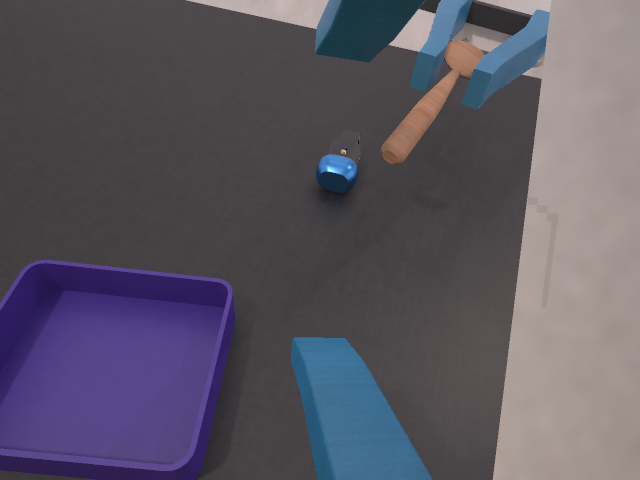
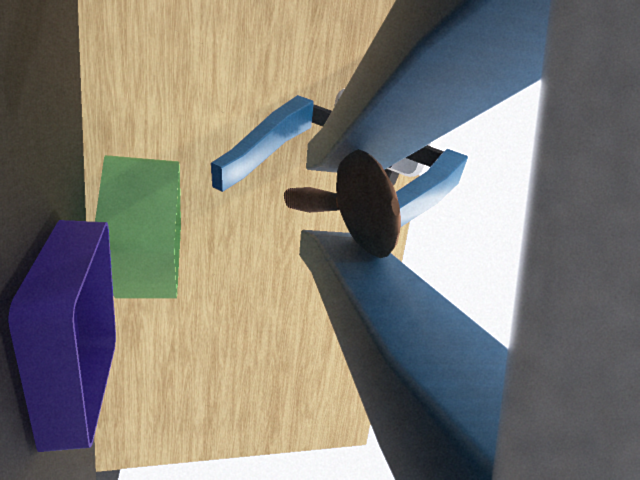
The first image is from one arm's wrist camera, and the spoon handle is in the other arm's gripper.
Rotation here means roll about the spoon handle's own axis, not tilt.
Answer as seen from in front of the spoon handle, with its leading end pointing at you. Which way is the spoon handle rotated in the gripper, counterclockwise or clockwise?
clockwise

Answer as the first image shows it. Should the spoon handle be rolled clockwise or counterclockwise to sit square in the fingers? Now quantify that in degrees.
counterclockwise, 18°
